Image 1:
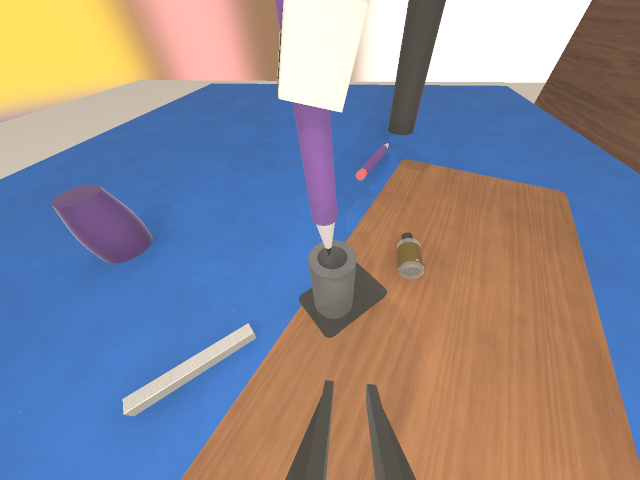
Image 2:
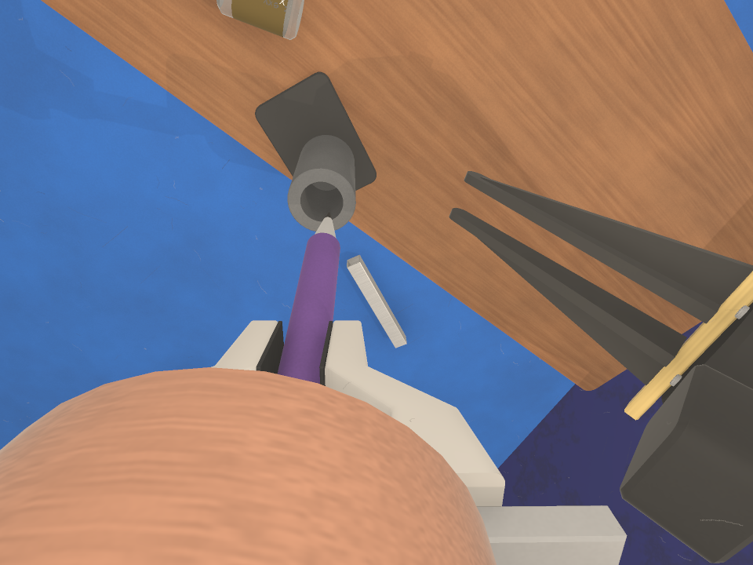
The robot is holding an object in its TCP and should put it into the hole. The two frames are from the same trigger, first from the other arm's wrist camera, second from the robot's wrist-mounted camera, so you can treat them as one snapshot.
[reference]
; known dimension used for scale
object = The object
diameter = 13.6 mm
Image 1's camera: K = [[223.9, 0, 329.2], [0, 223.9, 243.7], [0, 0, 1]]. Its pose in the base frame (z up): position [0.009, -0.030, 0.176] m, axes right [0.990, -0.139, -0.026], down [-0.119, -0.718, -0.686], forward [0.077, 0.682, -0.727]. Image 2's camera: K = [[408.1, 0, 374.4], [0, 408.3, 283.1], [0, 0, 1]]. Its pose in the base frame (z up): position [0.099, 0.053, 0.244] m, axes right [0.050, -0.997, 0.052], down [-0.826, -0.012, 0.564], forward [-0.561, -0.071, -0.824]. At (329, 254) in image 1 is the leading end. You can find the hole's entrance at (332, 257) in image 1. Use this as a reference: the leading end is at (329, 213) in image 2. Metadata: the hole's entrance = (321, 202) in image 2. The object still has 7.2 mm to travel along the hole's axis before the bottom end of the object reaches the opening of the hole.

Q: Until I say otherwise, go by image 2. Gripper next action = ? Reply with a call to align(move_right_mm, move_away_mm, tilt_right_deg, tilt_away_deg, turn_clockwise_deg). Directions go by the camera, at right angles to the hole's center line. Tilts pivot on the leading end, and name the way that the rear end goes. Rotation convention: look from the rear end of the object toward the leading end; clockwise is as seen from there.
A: align(-3.9, -1.9, 2, -3, 0)
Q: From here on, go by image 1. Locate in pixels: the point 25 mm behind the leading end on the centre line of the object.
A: (325, 224)
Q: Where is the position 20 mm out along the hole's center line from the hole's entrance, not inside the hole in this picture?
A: (331, 235)
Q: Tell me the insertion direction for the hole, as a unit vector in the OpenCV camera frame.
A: [0.03, 0.69, 0.73]
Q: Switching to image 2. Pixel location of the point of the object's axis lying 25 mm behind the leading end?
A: (324, 241)
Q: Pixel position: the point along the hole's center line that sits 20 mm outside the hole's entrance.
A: (319, 220)
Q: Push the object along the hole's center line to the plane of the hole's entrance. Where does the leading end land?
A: (329, 207)
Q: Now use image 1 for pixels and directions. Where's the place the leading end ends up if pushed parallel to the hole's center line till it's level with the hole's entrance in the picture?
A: (329, 261)
